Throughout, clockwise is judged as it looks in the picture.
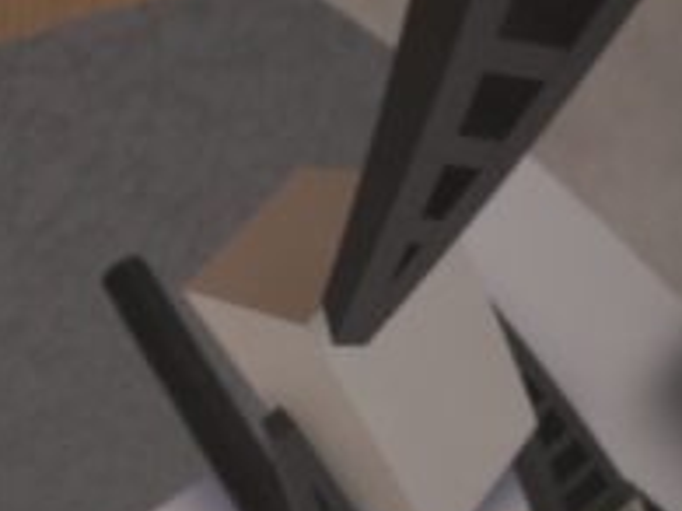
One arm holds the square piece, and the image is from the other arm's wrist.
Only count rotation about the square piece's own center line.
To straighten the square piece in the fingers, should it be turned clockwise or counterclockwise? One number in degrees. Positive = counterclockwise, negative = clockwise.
-17
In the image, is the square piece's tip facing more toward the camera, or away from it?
toward
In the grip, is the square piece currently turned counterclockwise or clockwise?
counterclockwise
